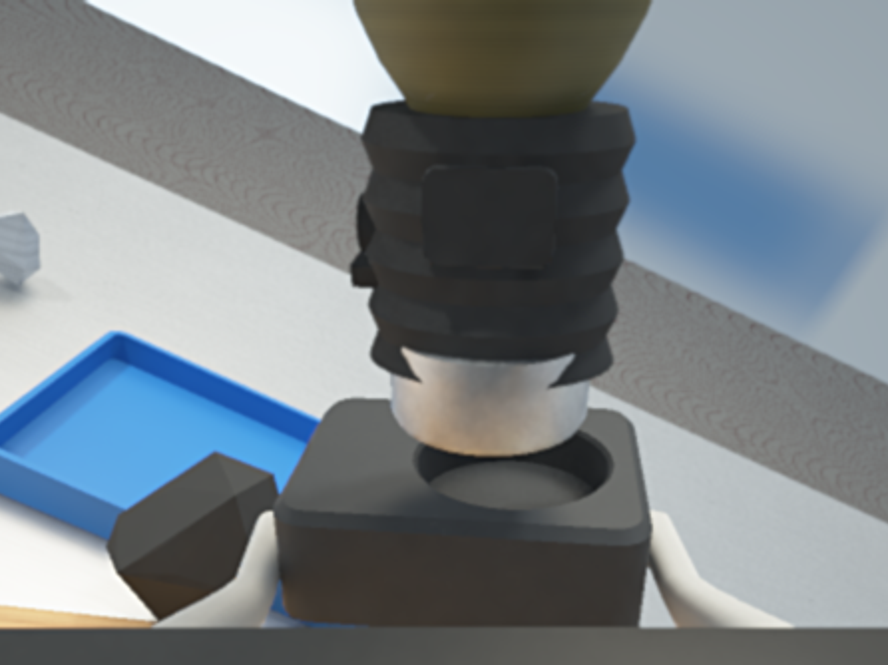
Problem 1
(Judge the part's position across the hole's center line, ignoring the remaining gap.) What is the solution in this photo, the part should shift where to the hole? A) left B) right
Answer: B

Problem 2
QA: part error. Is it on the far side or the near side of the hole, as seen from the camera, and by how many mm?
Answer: Near side, 11.6 mm

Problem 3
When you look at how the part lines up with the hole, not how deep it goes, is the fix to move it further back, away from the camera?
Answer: Yes

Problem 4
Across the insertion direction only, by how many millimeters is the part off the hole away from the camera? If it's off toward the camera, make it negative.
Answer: -11.6 mm
